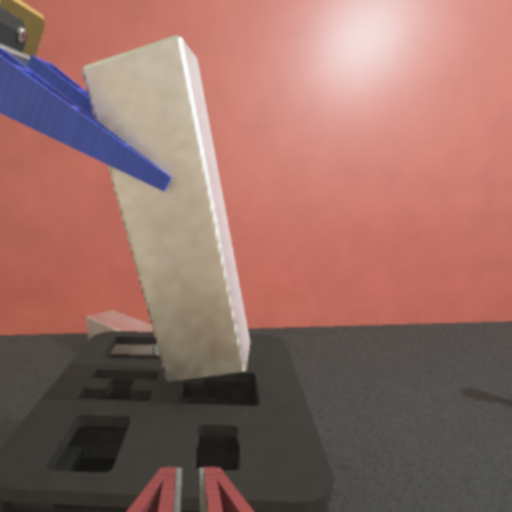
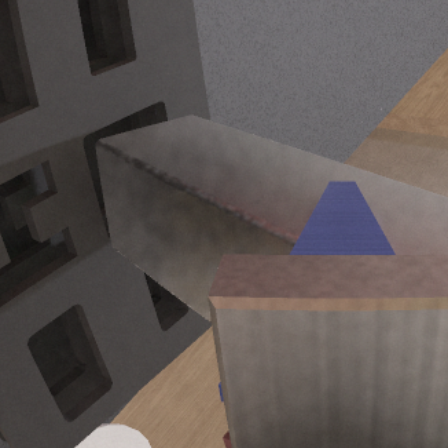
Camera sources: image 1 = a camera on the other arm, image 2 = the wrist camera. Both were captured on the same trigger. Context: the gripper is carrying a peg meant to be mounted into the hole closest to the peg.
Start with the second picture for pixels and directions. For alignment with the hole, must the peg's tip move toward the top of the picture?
yes

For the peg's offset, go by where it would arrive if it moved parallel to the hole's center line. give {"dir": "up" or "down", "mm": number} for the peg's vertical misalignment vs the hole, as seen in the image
{"dir": "down", "mm": 2.6}

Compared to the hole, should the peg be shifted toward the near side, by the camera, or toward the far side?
Toward the far side, 3.7 mm.

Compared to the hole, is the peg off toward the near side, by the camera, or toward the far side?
Toward the near side, 3.7 mm.

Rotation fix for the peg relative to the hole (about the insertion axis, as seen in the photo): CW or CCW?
CCW

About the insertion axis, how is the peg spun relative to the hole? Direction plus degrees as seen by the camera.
CW 6°

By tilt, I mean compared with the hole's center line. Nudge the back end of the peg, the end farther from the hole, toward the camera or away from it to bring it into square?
Away from it

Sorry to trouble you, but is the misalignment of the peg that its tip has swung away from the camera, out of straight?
Yes

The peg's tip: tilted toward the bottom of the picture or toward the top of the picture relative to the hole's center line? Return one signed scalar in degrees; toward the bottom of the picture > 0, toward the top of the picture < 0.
-7

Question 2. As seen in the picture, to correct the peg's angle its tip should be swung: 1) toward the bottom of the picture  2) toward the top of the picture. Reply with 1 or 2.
1
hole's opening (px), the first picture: (219, 386)
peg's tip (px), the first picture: (210, 362)
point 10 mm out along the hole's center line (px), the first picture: (220, 368)
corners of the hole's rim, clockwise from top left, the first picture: (184, 370), (255, 372), (260, 406), (178, 403)
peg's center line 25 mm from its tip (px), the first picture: (199, 313)
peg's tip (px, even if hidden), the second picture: (151, 180)
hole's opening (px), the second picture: (136, 168)
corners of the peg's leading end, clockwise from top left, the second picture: (97, 142), (190, 117), (199, 212), (113, 244)
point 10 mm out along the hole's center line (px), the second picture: (154, 172)
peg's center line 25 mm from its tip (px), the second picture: (192, 202)
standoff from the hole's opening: 13.2 mm
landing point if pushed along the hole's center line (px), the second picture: (126, 173)
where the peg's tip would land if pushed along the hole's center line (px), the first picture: (210, 386)

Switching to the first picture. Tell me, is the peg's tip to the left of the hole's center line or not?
yes

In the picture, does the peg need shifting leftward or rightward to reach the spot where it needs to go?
It needs shifting rightward.
